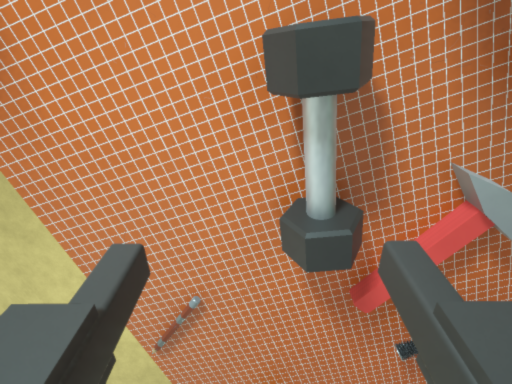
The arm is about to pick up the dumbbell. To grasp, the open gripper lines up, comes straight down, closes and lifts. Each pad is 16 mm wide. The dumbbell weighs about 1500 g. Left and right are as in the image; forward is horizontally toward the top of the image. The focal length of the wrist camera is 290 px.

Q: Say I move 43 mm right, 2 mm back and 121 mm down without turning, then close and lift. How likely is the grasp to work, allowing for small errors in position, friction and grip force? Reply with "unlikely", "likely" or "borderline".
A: unlikely

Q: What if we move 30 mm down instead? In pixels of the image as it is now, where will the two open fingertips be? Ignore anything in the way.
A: (169, 218) and (356, 216)

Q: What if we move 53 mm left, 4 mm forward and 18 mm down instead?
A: (40, 224) and (244, 222)
